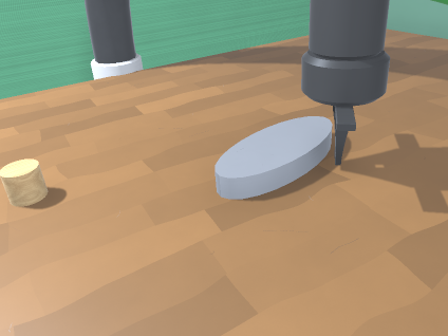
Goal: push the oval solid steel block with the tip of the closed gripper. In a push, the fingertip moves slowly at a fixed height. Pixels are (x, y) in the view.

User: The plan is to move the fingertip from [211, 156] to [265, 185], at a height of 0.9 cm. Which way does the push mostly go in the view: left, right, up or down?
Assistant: right

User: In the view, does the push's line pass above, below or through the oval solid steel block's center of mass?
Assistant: Below it

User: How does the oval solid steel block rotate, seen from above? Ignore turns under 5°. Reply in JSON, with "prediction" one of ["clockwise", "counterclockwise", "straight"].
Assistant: {"prediction": "counterclockwise"}
